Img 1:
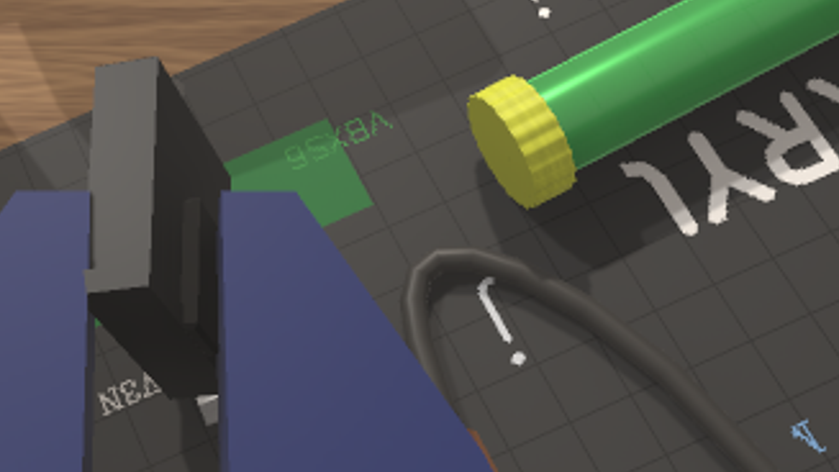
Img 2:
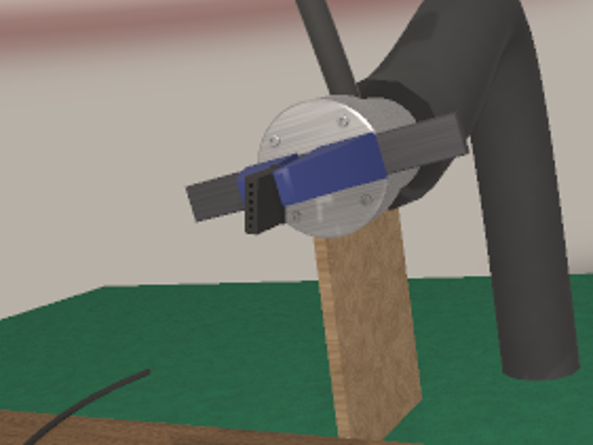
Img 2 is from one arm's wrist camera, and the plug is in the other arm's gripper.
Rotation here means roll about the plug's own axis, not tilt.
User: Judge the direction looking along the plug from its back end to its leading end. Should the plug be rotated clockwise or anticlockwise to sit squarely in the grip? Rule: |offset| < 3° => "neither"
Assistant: Clockwise
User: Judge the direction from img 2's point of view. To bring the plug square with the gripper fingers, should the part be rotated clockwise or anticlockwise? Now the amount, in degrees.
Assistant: 19° anticlockwise
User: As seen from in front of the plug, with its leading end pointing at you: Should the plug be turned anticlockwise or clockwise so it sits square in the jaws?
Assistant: Anticlockwise
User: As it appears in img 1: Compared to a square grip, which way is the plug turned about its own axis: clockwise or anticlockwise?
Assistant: Anticlockwise
